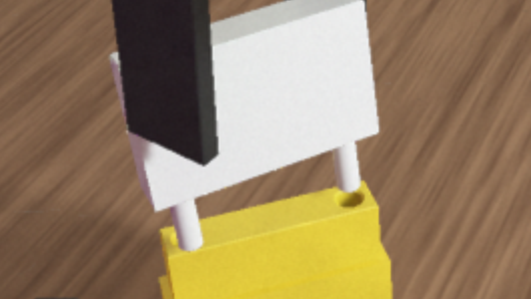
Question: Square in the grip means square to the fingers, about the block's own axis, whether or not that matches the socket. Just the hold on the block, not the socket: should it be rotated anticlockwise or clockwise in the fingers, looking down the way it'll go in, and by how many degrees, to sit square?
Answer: Anticlockwise, 30.2°

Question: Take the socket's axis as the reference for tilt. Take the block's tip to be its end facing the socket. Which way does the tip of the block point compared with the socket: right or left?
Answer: Right

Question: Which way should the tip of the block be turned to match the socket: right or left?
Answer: Left

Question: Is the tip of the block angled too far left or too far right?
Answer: Too far right

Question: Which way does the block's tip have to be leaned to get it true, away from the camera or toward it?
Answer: Away

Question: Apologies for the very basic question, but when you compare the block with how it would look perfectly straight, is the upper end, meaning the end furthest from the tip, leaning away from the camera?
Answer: Yes

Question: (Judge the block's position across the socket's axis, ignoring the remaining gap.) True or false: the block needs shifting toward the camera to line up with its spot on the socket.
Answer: False

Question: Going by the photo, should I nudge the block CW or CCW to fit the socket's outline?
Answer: Nudge it 7.6° CW.

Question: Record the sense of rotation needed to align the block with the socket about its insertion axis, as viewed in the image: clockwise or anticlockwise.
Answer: clockwise
